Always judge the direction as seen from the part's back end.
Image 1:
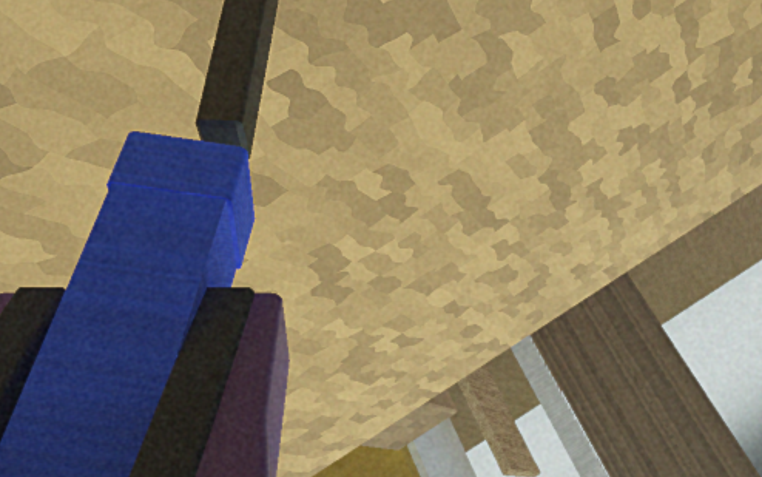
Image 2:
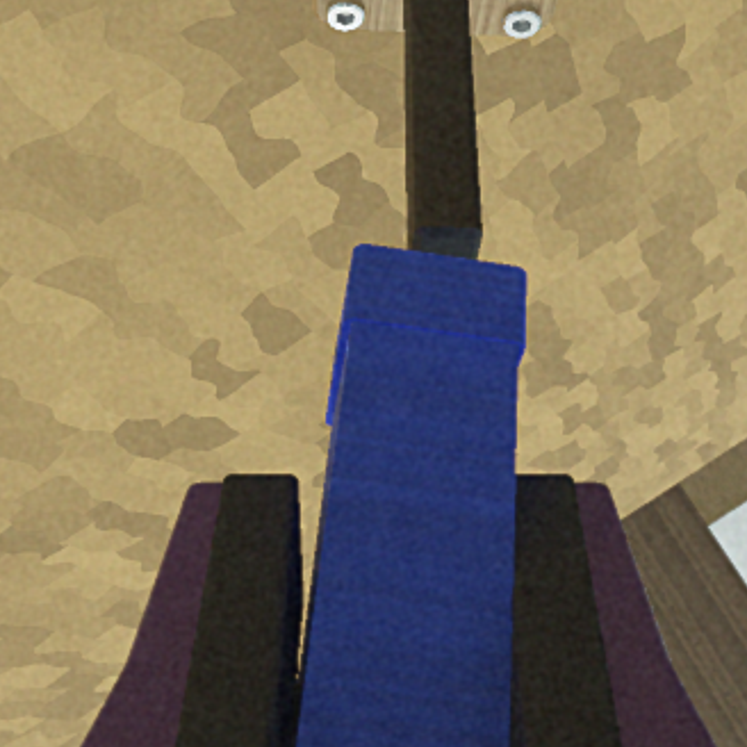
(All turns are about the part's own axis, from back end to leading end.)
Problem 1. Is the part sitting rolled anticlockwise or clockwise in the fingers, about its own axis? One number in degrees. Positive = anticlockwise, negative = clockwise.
-7
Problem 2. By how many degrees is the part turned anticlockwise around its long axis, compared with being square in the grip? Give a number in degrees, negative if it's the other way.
-7
